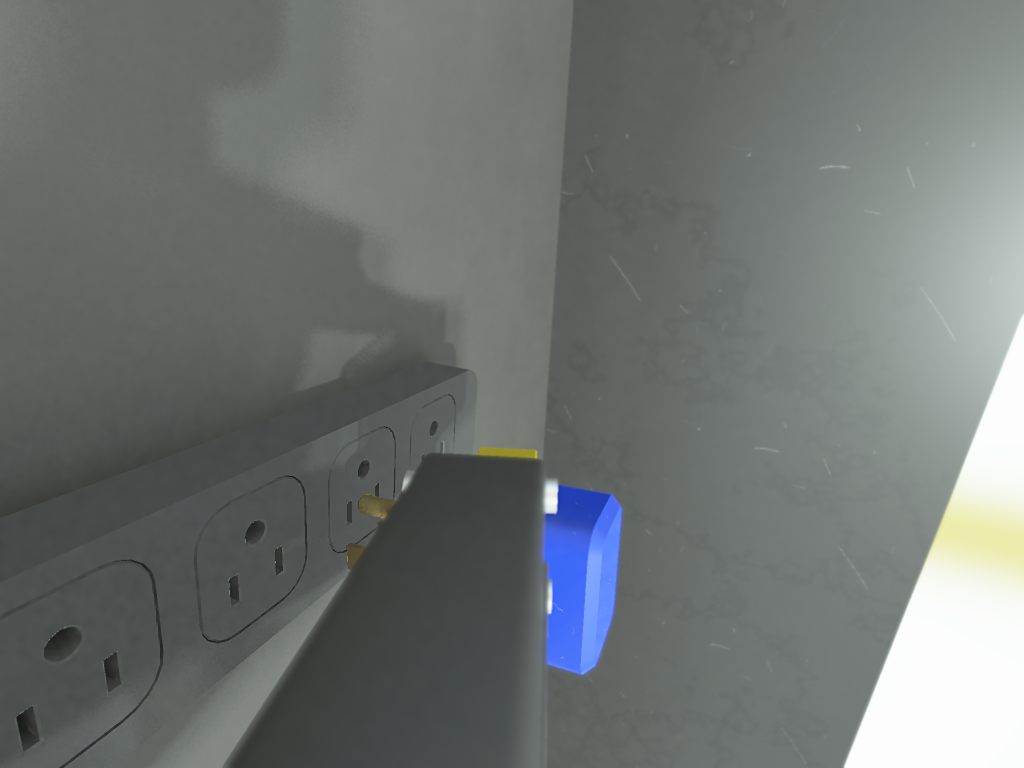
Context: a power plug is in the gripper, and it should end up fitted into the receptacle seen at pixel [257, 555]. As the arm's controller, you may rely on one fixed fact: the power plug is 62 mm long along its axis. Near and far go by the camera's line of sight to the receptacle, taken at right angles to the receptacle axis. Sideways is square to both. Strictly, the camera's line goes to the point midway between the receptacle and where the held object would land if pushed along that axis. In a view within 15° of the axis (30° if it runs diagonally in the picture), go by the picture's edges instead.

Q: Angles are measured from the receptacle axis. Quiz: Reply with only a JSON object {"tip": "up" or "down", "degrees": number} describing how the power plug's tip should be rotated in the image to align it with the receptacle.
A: {"tip": "up", "degrees": 4.0}
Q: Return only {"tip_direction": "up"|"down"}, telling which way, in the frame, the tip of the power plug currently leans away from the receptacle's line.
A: {"tip_direction": "down"}
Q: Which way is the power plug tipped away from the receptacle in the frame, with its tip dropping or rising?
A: dropping
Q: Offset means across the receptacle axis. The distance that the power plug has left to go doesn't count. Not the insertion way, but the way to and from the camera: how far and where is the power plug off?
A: 16 mm too far from the camera
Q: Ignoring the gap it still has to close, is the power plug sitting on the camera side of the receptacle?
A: No
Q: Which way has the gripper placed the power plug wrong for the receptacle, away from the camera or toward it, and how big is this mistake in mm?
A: Away from the camera, 16 mm.
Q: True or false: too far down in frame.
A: False
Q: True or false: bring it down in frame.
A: True
